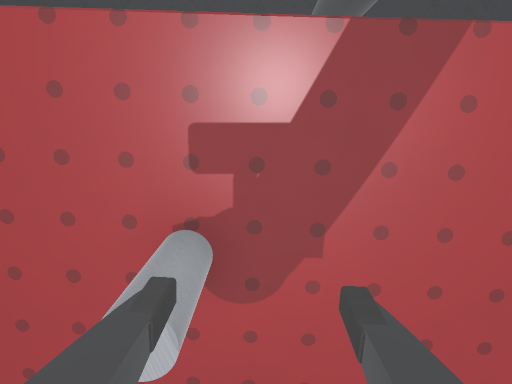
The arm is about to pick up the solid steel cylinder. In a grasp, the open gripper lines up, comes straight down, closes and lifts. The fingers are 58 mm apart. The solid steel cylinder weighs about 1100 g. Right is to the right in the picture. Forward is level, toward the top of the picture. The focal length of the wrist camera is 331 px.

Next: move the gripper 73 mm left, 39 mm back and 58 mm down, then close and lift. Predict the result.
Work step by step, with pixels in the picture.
Open fingertips: (78, 296) and (181, 302)
Their height above the table: 79 mm
Way in: a finger hits the solid steel cylinder at (168, 341).
Answer: A finger hits the solid steel cylinder on the way in.

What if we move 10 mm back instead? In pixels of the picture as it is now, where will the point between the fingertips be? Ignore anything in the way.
(257, 318)

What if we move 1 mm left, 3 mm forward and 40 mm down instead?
(257, 244)

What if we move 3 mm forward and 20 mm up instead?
(256, 319)

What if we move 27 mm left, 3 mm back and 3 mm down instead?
(185, 295)

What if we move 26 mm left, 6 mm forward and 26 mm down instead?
(199, 248)

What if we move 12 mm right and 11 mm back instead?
(291, 322)

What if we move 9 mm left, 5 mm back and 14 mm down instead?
(237, 287)
